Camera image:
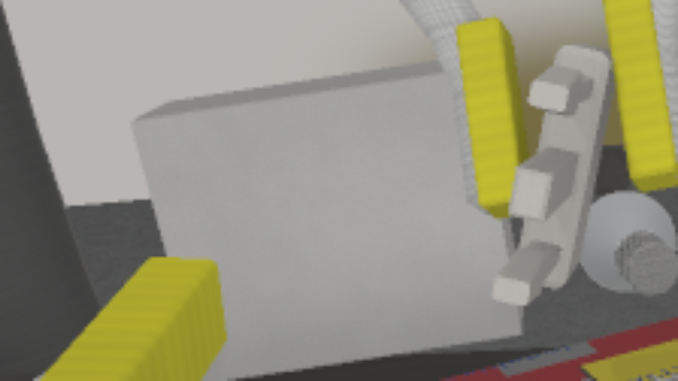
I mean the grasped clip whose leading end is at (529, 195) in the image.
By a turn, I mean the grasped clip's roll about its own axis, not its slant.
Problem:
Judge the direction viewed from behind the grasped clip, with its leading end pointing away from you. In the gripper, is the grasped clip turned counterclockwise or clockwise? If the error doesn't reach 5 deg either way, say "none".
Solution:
counterclockwise
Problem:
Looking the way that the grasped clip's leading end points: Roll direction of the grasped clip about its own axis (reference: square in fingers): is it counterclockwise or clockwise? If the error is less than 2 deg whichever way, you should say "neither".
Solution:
counterclockwise
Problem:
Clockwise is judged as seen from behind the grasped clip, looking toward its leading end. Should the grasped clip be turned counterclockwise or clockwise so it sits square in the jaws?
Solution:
clockwise
